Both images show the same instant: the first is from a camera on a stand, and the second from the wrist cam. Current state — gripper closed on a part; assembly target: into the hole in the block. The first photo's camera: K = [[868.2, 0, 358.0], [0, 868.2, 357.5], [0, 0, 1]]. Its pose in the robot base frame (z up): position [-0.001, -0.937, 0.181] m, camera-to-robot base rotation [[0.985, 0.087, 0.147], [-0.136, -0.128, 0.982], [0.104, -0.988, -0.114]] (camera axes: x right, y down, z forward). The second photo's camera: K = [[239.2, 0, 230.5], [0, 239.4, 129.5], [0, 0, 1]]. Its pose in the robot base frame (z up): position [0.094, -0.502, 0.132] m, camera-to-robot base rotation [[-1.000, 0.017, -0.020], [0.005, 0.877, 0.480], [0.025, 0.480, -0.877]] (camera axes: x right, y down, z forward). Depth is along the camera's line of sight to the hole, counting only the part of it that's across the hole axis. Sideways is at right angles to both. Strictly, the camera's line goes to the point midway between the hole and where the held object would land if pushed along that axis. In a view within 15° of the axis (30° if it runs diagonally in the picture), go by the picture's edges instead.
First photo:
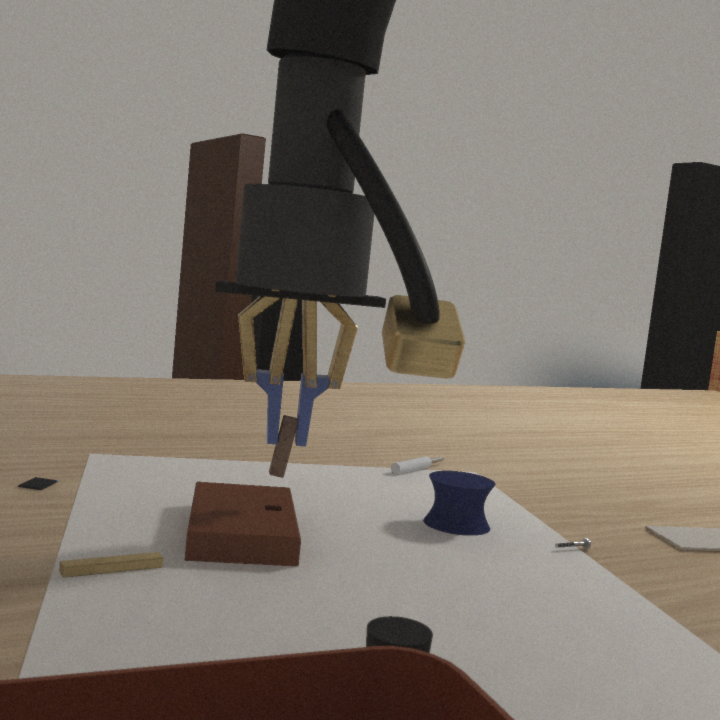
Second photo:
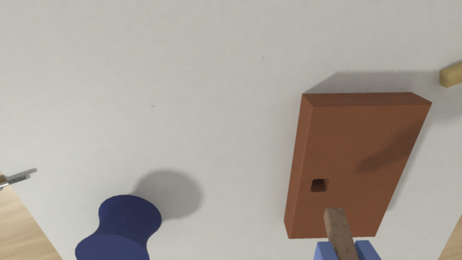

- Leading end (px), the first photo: [276, 475]
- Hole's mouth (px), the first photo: [273, 508]
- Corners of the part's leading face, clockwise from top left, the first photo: [269, 472], [281, 475], [282, 478], [269, 475]
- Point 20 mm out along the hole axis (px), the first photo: [276, 477]
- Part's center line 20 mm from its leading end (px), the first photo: [283, 444]
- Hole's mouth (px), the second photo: [319, 185]
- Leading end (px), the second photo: [333, 212]
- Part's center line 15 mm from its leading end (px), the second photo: [339, 237]
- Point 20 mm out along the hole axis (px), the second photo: [332, 209]
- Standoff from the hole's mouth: 21.2 mm
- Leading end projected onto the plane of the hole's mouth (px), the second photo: [319, 186]
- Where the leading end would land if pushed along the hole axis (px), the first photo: [272, 507]

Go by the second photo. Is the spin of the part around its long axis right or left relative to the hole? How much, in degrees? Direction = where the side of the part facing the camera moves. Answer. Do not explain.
1° left

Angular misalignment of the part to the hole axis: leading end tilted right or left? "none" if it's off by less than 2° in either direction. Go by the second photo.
Right

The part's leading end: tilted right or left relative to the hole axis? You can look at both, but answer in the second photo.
Right

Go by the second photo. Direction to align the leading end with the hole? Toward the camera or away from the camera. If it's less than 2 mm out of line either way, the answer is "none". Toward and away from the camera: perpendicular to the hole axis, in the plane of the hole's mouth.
none

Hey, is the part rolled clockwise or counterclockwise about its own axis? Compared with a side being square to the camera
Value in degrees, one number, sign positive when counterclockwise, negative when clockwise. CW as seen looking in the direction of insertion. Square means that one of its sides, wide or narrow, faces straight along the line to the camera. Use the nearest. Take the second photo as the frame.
-21

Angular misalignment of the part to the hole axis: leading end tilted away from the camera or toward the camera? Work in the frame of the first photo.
Toward

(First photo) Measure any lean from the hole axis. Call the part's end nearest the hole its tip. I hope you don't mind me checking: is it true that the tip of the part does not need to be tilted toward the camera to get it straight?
Yes
